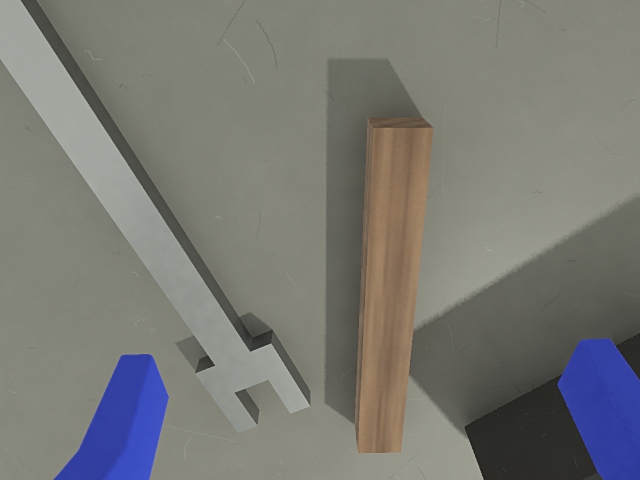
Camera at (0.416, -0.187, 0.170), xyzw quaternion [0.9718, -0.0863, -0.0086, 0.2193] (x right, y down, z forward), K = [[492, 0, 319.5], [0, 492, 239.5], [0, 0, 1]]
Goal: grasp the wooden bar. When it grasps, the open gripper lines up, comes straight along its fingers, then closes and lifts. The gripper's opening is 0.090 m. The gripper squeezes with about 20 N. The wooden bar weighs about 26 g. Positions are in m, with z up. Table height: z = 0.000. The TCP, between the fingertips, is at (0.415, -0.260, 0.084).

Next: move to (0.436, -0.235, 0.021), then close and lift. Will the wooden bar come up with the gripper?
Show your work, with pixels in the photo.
Open fingertips: (254, 167) and (541, 158)
Their height above the table: 0.021 m
Way in: clear.
Between the pads: nothing. They close 0.002 m short of it.
Answer: No.

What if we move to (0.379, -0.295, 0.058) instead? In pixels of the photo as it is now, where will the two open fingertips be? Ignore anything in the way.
(104, 424) and (401, 414)

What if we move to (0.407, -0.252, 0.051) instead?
(156, 274) and (482, 264)

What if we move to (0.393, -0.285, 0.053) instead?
(143, 379) and (440, 368)

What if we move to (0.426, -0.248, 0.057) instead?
(213, 262) and (558, 251)

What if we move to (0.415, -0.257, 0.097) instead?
(139, 409) and (598, 393)
